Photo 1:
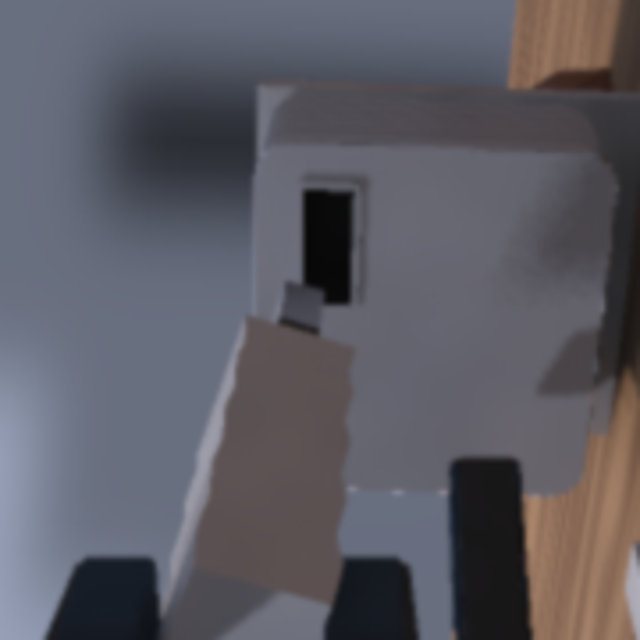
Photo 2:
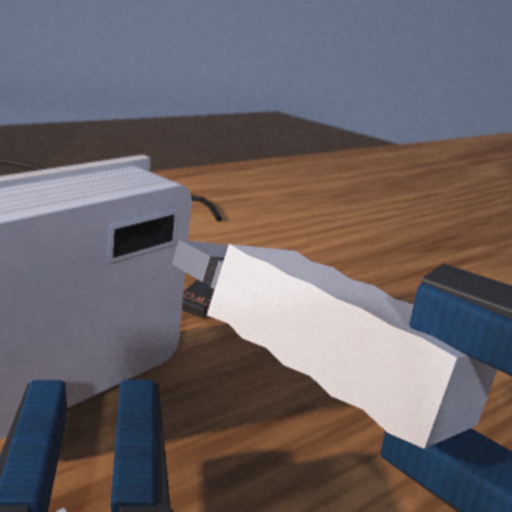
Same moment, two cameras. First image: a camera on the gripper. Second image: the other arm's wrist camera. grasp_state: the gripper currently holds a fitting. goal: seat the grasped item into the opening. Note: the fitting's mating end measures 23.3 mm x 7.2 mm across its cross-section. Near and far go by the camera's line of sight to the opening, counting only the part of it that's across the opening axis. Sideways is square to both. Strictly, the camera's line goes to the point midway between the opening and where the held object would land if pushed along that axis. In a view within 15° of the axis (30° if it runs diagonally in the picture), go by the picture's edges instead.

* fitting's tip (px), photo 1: [286, 335]
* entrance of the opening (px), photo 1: [327, 248]
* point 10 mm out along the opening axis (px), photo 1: [325, 271]
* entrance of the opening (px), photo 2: [144, 235]
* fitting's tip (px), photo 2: [202, 253]
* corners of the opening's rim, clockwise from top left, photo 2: [114, 229], [174, 213], [172, 241], [112, 258]
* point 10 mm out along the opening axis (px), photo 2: [164, 245]
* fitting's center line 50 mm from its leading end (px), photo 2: [354, 334]
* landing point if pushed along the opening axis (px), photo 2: [139, 220]
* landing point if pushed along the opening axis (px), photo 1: [297, 260]
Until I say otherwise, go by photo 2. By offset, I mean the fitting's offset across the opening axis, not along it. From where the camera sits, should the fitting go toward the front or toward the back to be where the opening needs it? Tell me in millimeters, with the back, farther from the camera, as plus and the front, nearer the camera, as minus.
+6 mm
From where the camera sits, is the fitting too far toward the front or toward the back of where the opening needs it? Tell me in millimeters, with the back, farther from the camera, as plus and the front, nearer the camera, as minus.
-6 mm
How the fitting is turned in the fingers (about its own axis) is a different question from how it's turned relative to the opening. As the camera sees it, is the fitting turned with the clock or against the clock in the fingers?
with
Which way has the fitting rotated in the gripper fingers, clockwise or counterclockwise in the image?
Clockwise
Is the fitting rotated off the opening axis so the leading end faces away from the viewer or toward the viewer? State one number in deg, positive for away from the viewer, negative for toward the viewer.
2.0
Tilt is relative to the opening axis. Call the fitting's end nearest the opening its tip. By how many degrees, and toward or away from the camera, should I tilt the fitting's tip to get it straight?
2.0 degrees, toward the camera.
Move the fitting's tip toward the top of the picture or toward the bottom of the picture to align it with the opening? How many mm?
down, 4 mm
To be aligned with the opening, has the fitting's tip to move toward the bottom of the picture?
yes
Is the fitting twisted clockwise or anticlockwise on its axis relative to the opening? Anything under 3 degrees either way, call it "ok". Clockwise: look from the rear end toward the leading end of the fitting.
clockwise
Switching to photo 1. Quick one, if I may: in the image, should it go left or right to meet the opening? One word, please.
right
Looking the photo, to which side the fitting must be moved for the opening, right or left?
Right
